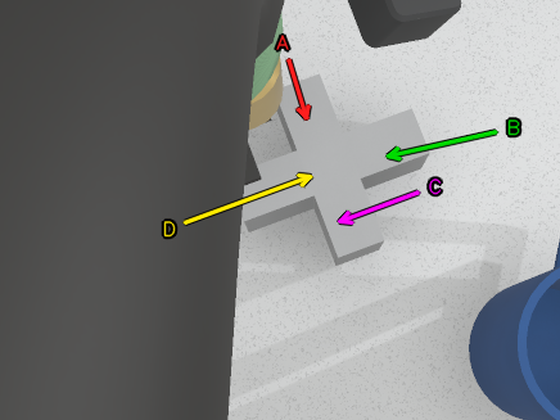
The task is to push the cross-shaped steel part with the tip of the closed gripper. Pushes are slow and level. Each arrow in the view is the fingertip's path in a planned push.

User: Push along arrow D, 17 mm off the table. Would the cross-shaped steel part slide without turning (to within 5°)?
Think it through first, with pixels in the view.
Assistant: The push goes from [185, 222] to [310, 176].
In the view, it goes mostly right.
The center of mass is at [327, 172].
The push's line passes through the center of mass.
Pushing right, through the center of mass, slides it with almost no turn.
Answer: Yes.
